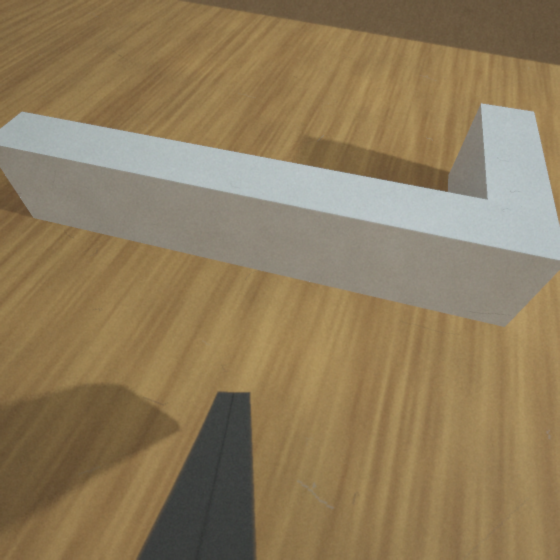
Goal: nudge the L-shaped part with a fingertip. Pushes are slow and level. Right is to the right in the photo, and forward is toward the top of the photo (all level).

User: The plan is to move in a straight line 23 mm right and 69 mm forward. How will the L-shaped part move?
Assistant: It slides along with almost no turn.
